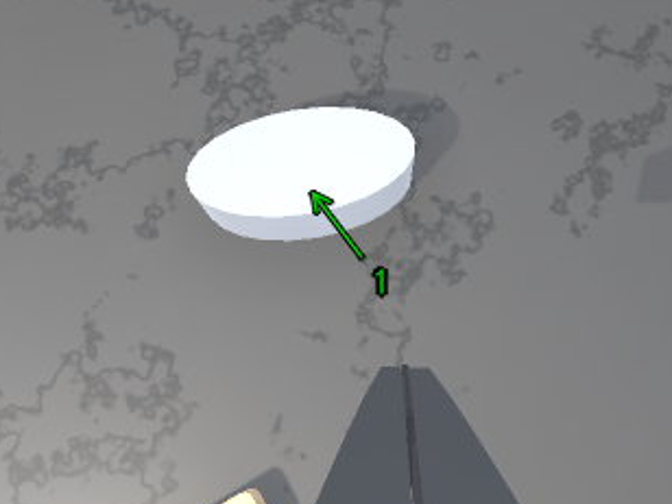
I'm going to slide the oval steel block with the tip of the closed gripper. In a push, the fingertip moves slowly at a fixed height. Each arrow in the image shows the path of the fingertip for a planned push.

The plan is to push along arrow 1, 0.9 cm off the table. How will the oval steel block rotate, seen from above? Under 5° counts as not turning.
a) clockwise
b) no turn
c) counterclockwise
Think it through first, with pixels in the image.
The push goes from [361, 257] to [313, 193].
In the image, it goes mostly up.
The center of mass is at [305, 176]. Projected to the push's height, it's at [307, 183].
The push's line passes through the center of mass.
Pushing up, through the center of mass, slides it with almost no turn.
Answer: b
